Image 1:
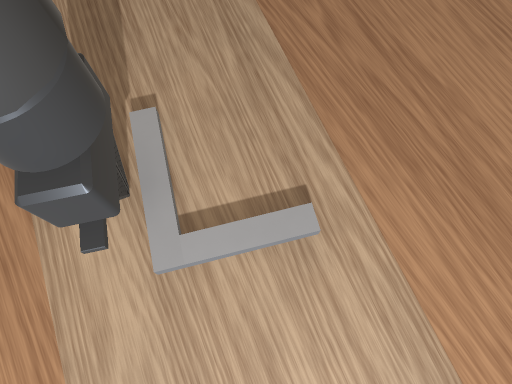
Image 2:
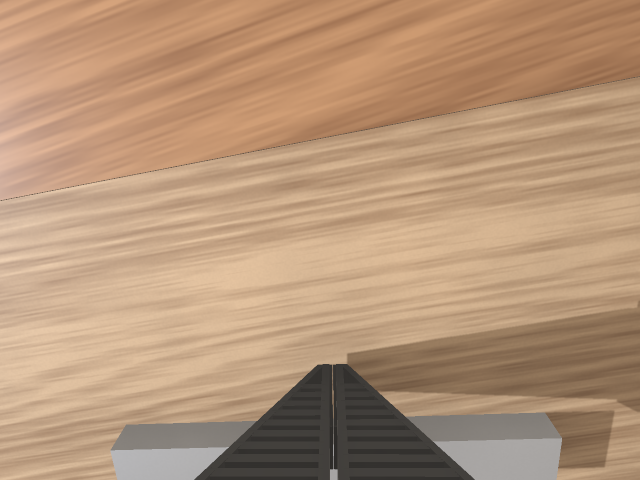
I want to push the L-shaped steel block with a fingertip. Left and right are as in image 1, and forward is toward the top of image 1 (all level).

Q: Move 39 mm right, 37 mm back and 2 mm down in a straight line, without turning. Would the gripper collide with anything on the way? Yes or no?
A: Yes
